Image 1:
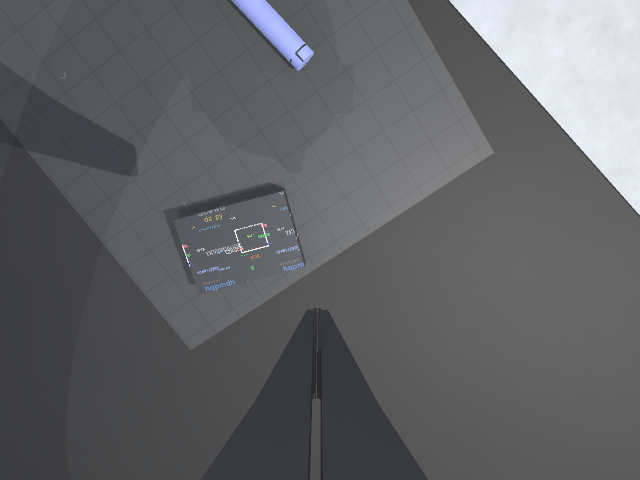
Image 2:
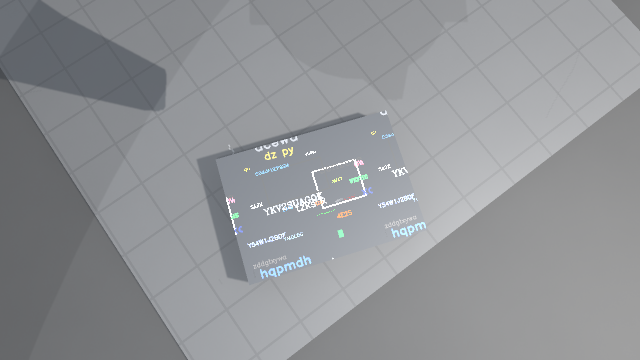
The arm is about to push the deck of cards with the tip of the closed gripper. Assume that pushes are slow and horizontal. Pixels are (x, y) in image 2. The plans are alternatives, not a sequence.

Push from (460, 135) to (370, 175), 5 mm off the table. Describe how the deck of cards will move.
It slides along with almost no turn.

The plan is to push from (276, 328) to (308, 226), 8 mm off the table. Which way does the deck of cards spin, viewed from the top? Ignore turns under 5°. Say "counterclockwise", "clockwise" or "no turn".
clockwise

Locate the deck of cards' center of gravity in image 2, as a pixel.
(320, 197)

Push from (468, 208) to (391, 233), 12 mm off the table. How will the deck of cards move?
It slides, and turns clockwise by about 15° (seen from above).

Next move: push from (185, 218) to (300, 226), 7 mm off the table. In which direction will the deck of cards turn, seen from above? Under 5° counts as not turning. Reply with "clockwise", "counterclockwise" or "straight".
counterclockwise

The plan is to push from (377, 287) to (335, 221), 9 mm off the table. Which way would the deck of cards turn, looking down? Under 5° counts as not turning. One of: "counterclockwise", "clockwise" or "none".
none

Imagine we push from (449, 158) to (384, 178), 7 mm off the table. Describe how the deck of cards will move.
It slides along with almost no turn.

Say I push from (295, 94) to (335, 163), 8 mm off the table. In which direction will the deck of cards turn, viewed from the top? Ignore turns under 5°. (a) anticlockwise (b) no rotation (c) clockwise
c

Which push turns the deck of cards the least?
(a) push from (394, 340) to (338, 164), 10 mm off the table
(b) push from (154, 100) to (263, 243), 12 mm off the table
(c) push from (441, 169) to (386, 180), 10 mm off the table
(c)
